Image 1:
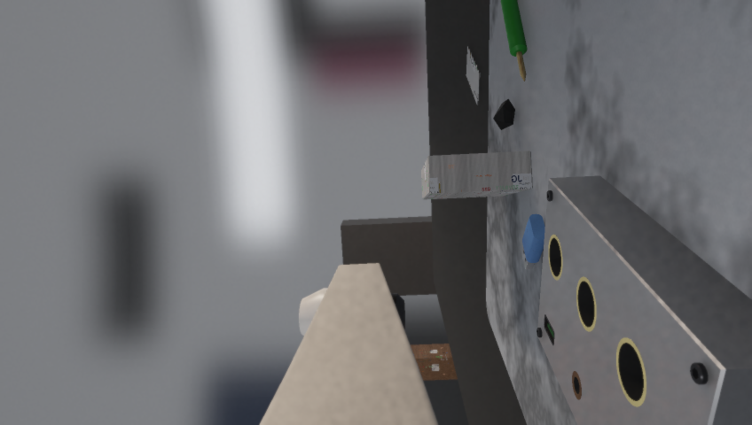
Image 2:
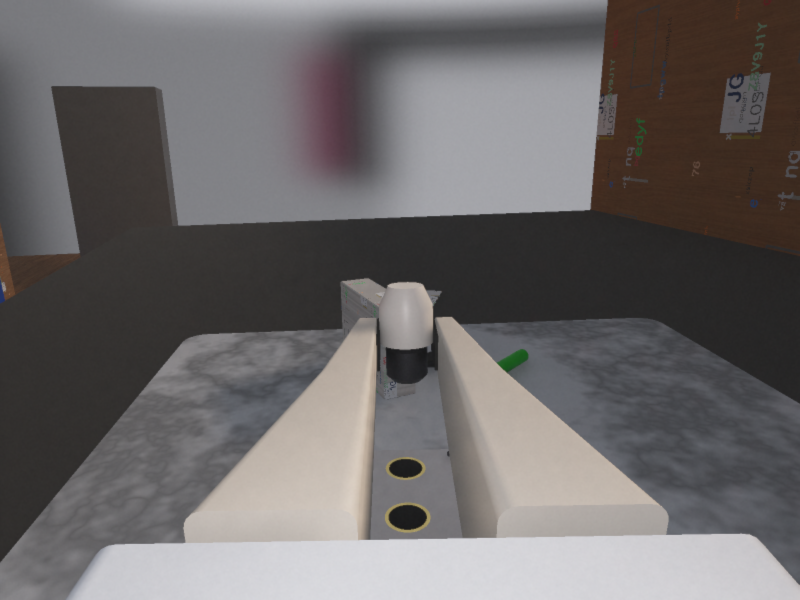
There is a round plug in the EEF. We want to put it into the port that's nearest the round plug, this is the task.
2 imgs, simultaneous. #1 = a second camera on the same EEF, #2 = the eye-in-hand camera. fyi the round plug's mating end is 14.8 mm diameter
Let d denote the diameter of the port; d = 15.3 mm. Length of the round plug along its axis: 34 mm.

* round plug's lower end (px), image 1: (404, 315)
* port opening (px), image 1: (586, 303)
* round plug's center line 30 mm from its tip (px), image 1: (315, 316)
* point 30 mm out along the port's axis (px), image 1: (495, 307)
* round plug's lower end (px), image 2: (407, 378)
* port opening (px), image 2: (407, 517)
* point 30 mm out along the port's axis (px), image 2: (407, 449)
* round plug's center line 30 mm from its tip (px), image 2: (405, 297)
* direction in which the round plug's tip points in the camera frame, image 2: [0.02, 0.98, 0.21]
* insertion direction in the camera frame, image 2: [0.01, 0.96, 0.28]
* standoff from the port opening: 60.6 mm
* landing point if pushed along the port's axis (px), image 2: (408, 522)
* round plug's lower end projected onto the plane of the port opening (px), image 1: (589, 308)
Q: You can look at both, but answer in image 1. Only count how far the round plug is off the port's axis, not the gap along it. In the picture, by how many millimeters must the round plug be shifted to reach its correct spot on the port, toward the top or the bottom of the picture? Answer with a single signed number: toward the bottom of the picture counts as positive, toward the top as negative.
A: -1.6 mm
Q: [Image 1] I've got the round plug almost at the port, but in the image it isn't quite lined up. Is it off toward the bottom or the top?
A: bottom
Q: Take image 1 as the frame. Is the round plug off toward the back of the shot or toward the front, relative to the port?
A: Toward the front
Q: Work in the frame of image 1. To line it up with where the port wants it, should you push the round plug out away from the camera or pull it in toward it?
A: Push out
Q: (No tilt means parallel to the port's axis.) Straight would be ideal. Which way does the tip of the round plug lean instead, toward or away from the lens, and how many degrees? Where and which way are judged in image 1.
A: Toward the lens, 4°
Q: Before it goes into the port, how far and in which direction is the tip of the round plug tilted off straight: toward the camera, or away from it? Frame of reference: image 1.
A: 4° toward the camera
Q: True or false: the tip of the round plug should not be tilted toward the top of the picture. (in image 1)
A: False
